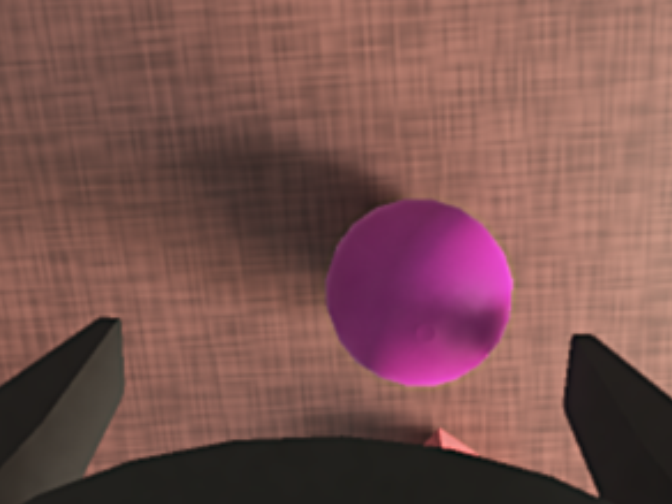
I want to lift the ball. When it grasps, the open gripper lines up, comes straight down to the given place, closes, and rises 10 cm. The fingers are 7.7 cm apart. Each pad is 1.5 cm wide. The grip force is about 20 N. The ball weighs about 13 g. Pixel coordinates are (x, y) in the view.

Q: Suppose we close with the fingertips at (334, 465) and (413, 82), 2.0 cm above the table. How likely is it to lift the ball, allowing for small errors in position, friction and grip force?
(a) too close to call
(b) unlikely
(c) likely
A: c
